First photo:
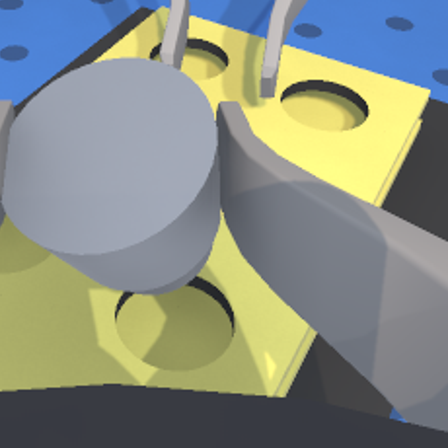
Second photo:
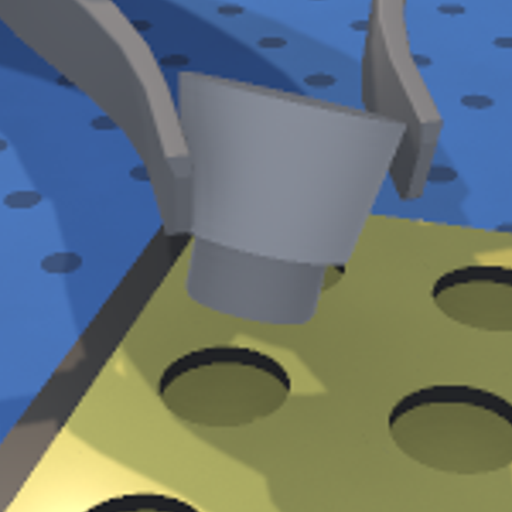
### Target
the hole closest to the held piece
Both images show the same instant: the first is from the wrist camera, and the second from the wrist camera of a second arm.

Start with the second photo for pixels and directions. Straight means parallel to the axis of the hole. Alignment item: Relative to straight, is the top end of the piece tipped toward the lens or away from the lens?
The top end is tipped 20° away from the lens.
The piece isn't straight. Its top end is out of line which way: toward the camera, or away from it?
away
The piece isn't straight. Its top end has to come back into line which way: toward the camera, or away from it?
toward
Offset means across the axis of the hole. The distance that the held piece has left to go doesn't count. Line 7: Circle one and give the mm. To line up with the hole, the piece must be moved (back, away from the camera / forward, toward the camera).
Back, away from the camera, 2.4 mm
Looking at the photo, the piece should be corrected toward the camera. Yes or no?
No
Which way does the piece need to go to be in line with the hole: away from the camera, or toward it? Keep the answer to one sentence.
It needs to go away from the camera.
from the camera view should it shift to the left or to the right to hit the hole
to the left
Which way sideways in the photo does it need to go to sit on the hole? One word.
left
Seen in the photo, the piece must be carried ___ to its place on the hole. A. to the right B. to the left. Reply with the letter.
B
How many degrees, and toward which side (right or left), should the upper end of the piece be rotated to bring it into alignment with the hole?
13° to the left
